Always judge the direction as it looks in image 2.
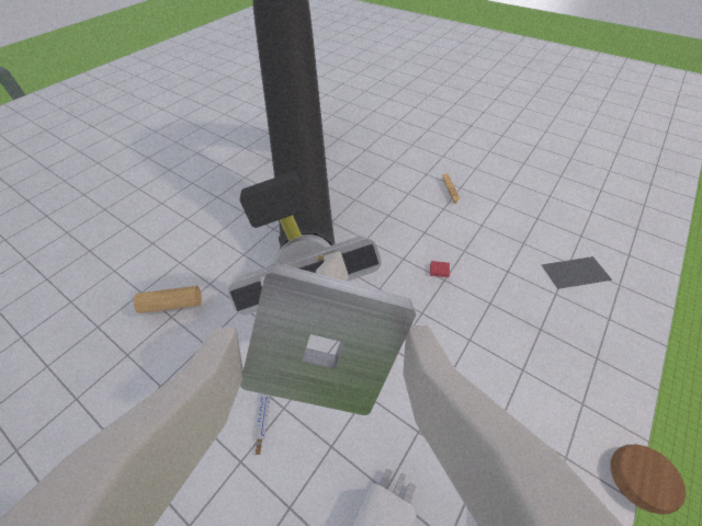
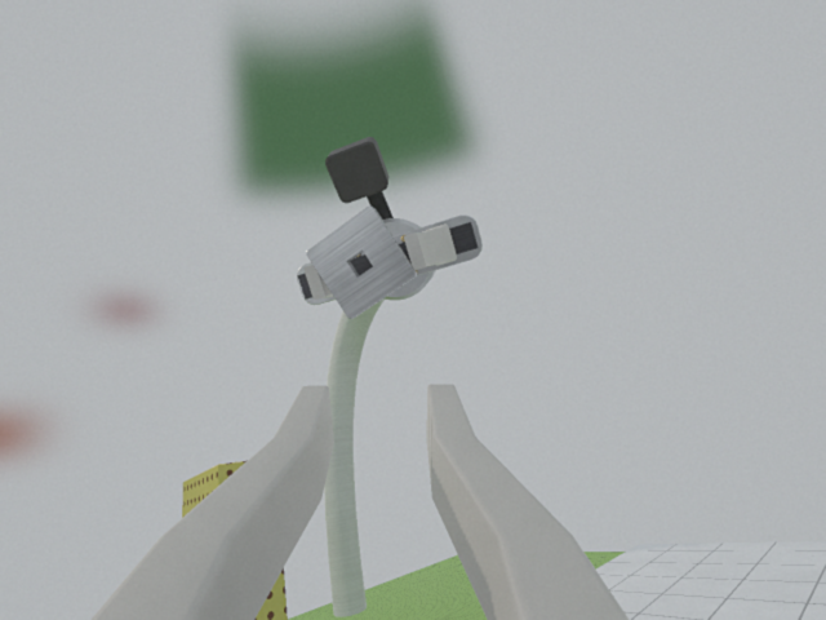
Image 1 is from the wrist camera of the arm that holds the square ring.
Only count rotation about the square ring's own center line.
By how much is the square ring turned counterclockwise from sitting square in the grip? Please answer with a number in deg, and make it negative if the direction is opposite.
17.4
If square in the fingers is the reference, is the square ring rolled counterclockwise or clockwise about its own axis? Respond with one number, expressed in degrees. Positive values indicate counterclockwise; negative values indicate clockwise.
17.4
